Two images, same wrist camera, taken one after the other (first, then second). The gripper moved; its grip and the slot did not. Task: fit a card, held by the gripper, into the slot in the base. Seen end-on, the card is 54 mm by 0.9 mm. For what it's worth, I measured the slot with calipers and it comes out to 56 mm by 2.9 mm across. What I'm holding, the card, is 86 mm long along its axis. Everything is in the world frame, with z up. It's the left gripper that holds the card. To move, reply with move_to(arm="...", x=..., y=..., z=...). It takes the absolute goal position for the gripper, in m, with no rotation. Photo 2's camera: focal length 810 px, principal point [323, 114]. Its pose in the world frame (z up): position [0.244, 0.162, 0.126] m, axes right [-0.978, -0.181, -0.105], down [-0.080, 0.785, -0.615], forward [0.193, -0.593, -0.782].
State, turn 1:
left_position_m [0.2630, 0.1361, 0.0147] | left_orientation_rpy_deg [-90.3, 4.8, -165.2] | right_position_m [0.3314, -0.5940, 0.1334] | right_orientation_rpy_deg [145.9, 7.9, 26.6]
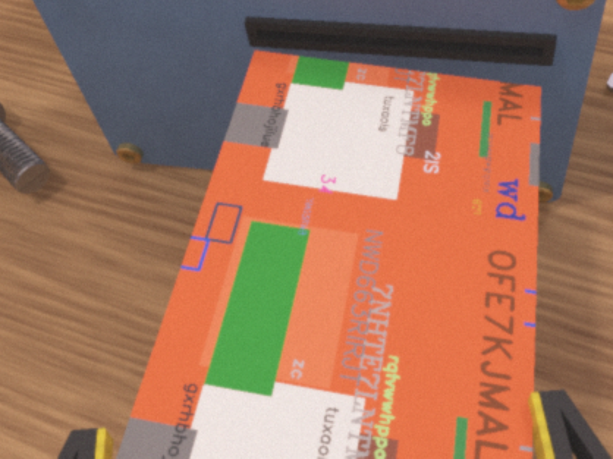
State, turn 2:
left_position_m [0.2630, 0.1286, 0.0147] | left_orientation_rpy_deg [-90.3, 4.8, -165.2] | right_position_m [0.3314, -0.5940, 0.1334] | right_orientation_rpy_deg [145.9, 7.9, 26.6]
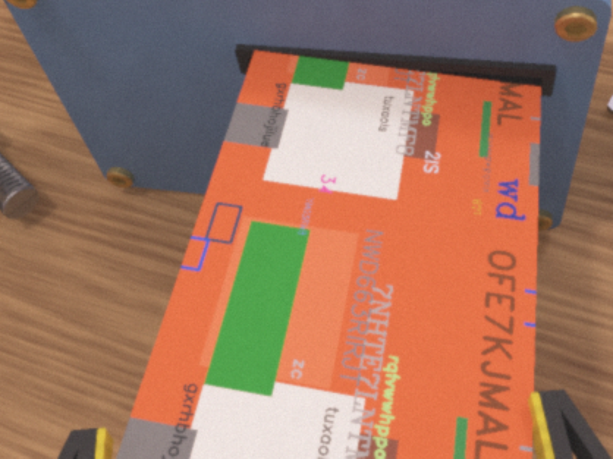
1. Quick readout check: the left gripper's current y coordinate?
0.1286 m
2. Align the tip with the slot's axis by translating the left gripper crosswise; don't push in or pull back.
move_to(arm="left", x=0.2640, y=0.1286, z=0.0133)
